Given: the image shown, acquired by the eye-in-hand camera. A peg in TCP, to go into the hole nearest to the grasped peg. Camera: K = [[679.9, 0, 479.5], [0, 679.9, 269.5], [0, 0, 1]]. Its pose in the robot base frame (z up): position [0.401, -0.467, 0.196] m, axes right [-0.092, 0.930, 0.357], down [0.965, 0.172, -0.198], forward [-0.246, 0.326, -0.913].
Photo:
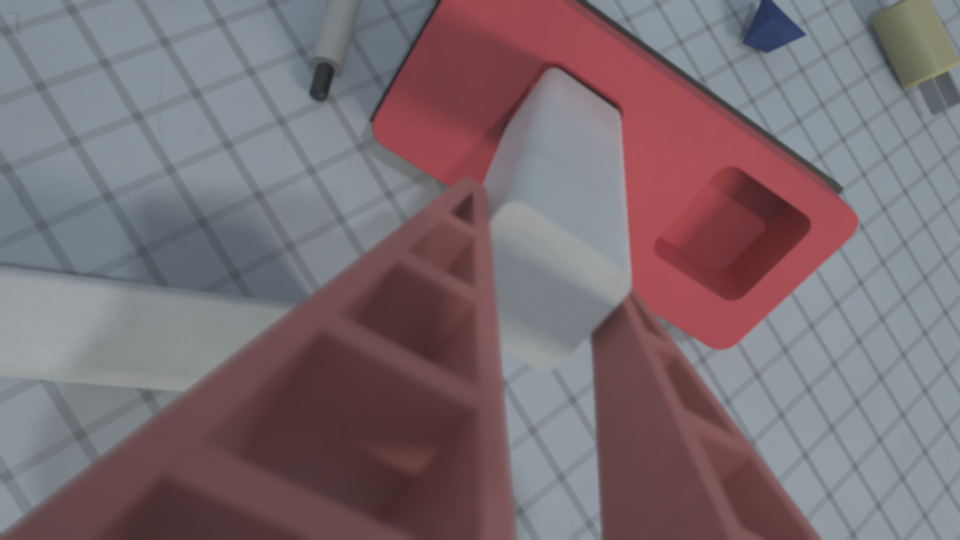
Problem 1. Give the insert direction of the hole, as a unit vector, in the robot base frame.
[-0.70, 0.26, -0.67]

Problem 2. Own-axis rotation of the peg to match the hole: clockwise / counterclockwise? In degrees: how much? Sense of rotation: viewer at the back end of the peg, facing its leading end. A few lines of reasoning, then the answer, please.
Across its leading end, its midline runs from (524, 100) to (597, 151)
Matched to the hole, that would run from (524, 100) to (597, 151)
So it's rolled about 0°
Final answer: 0 degrees

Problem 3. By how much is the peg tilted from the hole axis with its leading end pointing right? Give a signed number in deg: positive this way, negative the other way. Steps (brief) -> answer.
Leading end at (561, 126)
50 mm back along its center line: (547, 202)
If it were straight, that would be at (571, 205)
The difference has a component of 22.8 px left
At about 5.07 px/mm, that's 22.8 / 5.07 = 4.5 mm
Its back end leans asin(4.5 / 50) = 5° that way, so its leading end points right
Final answer: 5

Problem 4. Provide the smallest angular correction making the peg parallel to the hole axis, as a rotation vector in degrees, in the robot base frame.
[-4, -1, 4]

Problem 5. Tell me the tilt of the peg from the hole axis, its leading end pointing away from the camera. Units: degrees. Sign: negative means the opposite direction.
1
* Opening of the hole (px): (560, 123)
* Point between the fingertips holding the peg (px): (538, 234)
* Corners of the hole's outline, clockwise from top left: (549, 59), (624, 110), (569, 181), (498, 134)
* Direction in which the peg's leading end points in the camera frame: [0.16, -0.48, 0.86]
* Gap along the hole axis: 2.6 mm
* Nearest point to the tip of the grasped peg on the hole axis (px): (560, 126)
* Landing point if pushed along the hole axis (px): (561, 123)
